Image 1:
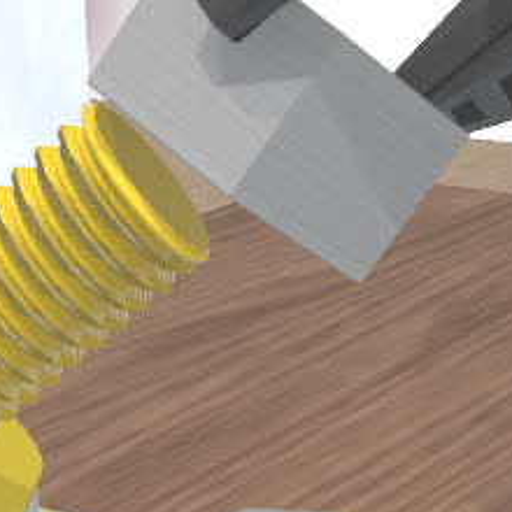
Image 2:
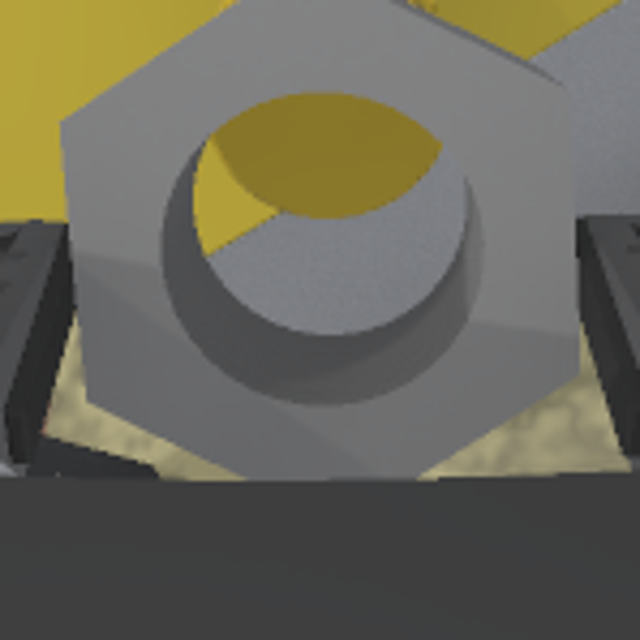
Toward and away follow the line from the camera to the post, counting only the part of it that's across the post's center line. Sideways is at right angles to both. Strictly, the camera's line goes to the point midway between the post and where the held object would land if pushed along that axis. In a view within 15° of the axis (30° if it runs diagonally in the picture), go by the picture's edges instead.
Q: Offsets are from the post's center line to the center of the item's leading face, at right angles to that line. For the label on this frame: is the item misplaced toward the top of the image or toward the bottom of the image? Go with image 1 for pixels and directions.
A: Bottom
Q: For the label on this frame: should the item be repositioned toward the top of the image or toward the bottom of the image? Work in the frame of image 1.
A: Top
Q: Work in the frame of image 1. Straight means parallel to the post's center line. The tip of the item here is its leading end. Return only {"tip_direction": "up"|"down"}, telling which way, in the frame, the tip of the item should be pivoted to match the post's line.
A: {"tip_direction": "up"}
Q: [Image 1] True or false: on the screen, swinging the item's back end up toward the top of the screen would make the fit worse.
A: True
